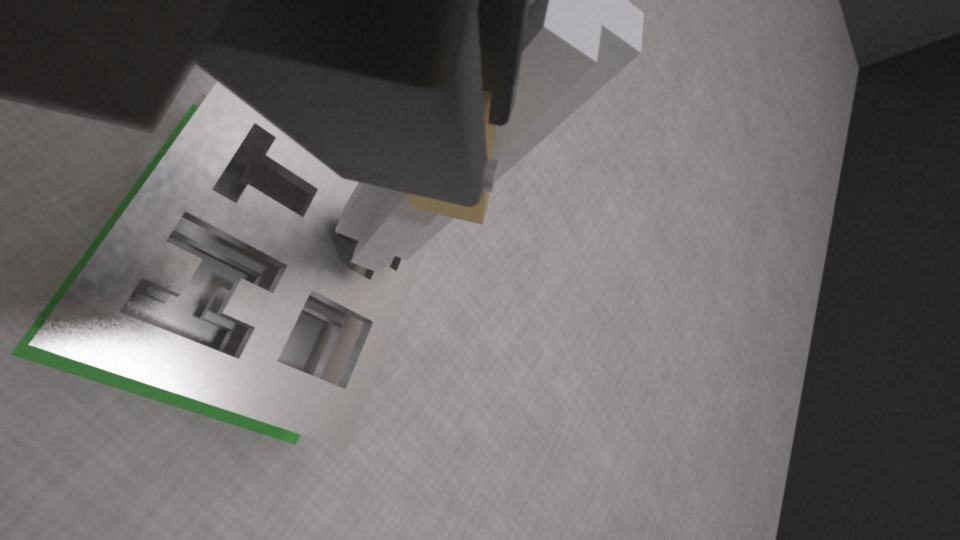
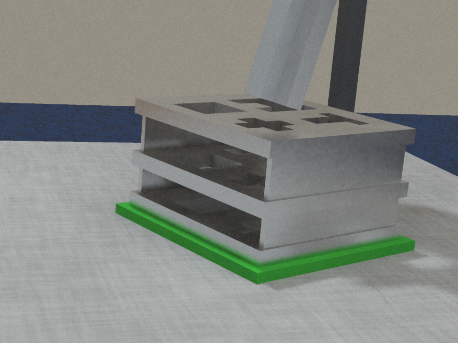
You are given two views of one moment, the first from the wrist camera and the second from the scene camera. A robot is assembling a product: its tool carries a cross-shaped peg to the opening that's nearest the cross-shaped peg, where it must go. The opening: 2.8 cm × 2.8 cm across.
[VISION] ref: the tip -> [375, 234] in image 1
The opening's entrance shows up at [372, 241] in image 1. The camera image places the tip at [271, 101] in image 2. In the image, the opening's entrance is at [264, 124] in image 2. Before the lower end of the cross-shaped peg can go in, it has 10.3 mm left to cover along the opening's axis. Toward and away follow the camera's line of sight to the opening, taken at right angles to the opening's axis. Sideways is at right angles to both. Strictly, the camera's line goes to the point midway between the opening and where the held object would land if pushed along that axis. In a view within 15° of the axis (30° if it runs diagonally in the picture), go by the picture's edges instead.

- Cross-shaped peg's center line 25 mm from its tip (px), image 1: [398, 206]
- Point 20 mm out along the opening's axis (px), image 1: [400, 231]
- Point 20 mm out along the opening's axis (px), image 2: [269, 80]
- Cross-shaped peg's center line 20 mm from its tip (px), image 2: [285, 58]
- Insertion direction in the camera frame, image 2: [-0.08, 0.97, 0.24]
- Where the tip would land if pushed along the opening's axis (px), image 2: [269, 123]
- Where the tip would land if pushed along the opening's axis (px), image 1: [362, 239]

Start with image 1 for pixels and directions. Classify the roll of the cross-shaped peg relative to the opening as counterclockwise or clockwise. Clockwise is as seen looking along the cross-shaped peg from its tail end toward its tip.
Counterclockwise

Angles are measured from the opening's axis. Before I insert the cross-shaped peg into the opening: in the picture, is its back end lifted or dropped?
Lifted

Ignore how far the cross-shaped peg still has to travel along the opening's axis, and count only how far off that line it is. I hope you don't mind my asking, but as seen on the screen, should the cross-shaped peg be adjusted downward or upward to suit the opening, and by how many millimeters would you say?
Downward, 2.2 mm

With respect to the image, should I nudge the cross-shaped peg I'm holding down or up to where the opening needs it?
down

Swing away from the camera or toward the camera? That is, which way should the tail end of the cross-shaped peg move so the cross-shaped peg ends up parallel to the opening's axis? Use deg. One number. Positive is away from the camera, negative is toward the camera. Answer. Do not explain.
7

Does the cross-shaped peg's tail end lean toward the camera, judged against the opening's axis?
Yes

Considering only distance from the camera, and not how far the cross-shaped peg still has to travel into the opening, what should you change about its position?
Move it farther from the camera

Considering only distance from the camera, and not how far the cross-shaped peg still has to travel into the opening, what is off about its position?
It is too close to the camera
